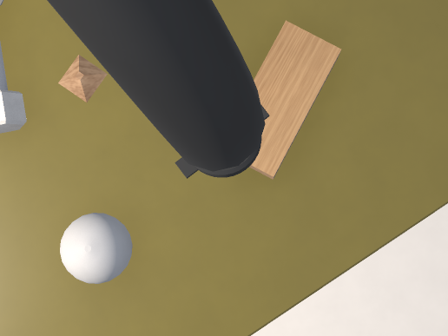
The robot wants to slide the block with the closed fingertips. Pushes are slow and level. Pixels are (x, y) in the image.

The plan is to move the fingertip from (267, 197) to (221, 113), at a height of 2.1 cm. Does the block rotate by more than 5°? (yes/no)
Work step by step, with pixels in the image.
In the image, it goes mostly up.
The center of mass is at (279, 101).
The push's line passes left of the center of mass.
Pushing up, left of the center of mass, turns it clockwise.
Answer: yes
